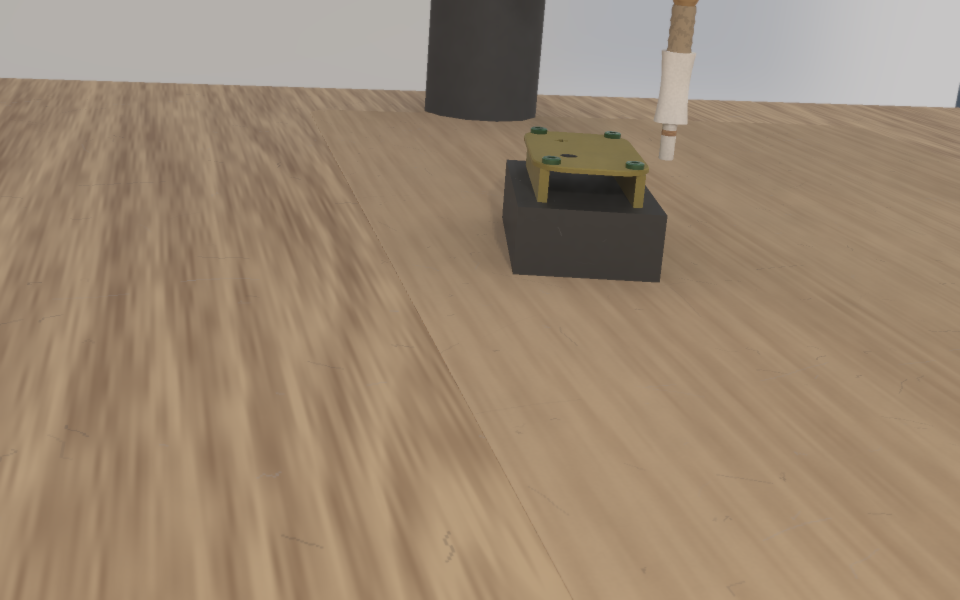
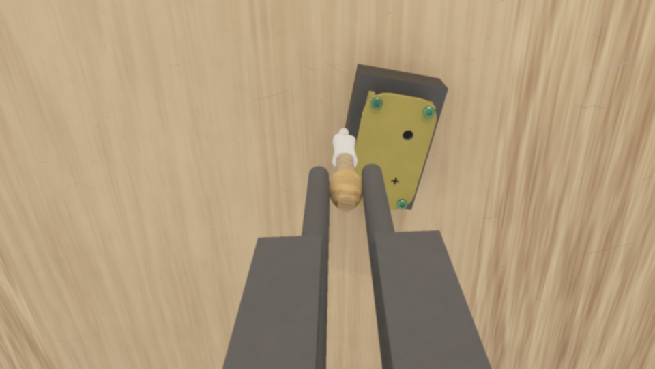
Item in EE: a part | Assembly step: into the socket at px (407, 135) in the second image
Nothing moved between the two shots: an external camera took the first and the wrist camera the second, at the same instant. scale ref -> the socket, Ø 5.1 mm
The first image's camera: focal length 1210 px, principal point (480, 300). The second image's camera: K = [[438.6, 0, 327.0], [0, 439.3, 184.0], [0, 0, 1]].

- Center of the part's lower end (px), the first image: (665, 159)
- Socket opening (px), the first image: (568, 155)
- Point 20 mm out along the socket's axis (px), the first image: (574, 93)
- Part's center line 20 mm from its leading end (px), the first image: (673, 97)
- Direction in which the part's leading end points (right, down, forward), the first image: [-0.07, 0.95, 0.31]
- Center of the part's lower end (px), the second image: (343, 132)
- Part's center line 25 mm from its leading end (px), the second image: (344, 152)
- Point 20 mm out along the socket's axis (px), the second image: (414, 151)
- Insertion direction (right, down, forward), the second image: [0.02, -0.47, 0.88]
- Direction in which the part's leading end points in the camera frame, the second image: [0.02, -0.46, 0.89]
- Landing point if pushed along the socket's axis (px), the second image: (343, 132)
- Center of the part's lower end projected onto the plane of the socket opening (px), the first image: (665, 159)
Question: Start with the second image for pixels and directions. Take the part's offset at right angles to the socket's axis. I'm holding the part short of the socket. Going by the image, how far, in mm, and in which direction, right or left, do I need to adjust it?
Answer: 31 mm, right
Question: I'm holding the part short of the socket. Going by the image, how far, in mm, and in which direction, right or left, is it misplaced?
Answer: 31 mm, left
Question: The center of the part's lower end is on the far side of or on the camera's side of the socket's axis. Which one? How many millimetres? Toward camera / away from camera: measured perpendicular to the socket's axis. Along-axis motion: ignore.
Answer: 10 mm to the camera's side
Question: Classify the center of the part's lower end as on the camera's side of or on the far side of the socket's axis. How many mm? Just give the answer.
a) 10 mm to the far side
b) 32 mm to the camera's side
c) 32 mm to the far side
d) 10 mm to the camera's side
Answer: d
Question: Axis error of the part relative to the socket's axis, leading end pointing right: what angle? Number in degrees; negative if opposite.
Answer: 0
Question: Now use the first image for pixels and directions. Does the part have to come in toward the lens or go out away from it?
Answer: in
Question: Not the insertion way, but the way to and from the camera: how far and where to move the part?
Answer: 9 mm closer to the camera
